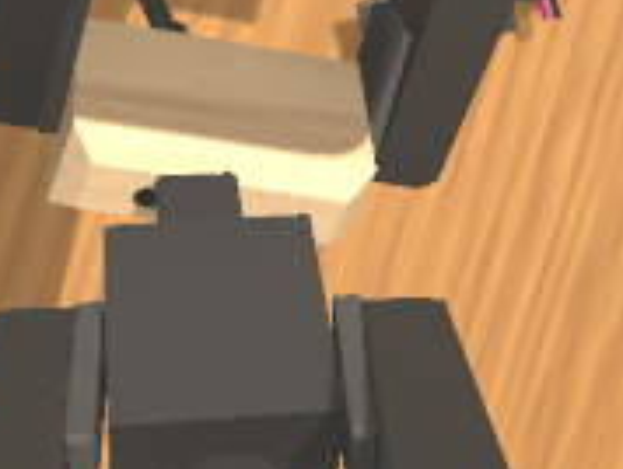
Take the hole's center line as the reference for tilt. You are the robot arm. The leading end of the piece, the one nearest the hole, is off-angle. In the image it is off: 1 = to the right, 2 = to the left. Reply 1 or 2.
2

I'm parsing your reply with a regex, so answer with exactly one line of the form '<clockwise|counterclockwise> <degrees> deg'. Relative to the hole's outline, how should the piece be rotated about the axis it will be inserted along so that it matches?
clockwise 14 deg

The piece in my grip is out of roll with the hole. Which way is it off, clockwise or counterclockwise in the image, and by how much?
Counterclockwise, by 14°.

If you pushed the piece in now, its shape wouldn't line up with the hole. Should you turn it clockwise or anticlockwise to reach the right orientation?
Turn it clockwise.

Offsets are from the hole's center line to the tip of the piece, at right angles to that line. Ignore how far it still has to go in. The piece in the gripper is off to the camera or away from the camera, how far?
To the camera, 4.2 mm.

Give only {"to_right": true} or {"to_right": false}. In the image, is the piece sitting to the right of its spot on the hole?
{"to_right": true}

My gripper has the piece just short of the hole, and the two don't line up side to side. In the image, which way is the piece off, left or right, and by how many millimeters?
Right, 1.5 mm
